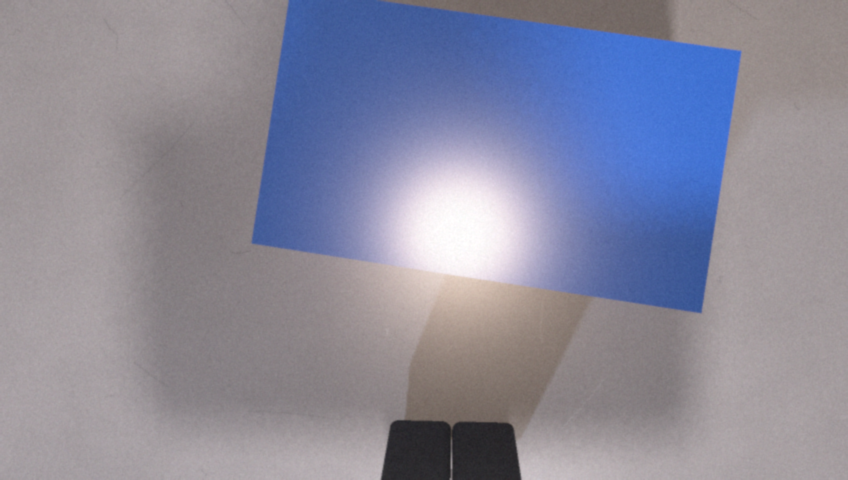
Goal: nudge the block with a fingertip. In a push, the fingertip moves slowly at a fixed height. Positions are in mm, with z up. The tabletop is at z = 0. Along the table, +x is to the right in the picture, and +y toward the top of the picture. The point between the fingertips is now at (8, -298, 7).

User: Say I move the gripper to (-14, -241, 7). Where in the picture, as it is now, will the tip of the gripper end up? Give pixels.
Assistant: (355, 194)

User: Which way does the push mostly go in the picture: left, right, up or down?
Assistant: up

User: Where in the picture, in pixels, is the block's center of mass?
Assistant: (488, 160)

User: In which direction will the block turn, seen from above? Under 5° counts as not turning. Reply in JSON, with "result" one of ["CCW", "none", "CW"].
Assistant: {"result": "CW"}

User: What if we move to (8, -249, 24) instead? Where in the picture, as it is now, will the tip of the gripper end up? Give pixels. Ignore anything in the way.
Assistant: (451, 229)
